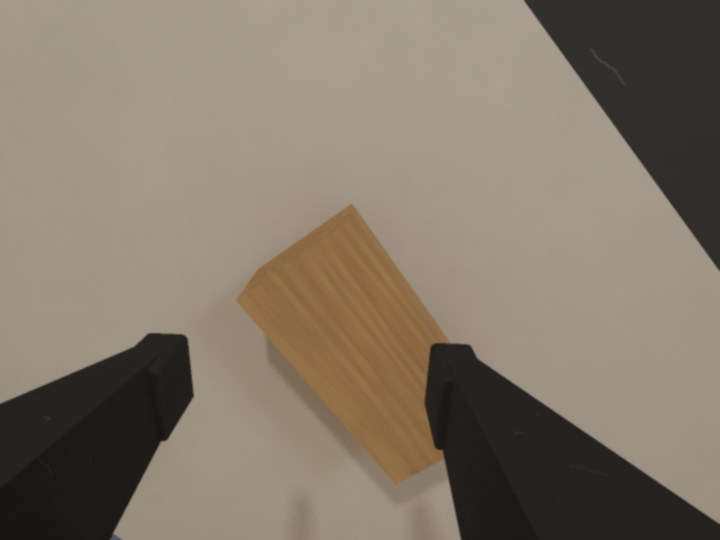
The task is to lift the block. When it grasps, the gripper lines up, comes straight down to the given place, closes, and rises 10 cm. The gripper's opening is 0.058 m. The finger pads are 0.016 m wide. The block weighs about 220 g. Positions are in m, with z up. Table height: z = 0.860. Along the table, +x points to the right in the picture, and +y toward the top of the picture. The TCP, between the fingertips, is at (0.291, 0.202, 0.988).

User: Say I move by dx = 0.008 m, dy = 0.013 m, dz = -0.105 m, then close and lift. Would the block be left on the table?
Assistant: Yes.

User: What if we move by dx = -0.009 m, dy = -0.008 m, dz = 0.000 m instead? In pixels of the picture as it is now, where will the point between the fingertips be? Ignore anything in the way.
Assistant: (273, 399)

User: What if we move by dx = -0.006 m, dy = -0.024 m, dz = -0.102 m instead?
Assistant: (323, 298)

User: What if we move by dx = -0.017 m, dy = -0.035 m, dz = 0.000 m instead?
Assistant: (253, 482)

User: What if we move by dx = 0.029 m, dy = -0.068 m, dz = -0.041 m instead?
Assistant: (401, 462)

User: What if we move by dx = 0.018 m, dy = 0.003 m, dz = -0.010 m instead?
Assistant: (381, 339)

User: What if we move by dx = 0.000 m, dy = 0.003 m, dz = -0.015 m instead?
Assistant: (316, 331)

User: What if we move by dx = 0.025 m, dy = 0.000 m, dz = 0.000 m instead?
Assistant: (410, 371)
